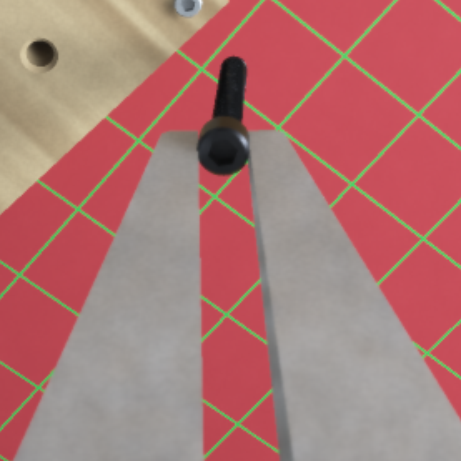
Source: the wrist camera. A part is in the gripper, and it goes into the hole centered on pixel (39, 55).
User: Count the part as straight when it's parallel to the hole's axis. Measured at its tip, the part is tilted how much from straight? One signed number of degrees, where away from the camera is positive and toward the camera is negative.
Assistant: +2.0°

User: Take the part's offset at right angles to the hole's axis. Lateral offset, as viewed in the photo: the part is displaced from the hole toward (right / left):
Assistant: Right

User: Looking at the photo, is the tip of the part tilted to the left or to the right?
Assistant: To the right.

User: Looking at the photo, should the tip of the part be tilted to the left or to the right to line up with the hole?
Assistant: To the left.

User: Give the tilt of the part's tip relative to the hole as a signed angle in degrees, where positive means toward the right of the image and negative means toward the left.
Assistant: +5.4°

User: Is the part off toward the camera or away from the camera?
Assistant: toward the camera

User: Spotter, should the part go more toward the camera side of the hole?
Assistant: No
